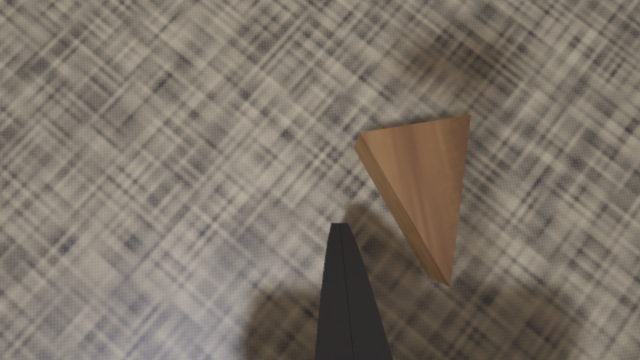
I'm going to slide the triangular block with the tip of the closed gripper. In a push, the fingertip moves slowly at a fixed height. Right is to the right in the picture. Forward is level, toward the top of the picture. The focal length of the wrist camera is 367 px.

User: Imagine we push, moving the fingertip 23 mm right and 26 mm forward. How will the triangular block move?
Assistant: It slides, and turns clockwise by about 20° (seen from above).

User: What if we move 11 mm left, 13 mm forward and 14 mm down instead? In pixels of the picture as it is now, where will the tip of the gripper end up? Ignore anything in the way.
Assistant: [310, 198]

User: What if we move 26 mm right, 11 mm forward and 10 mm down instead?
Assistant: [397, 205]
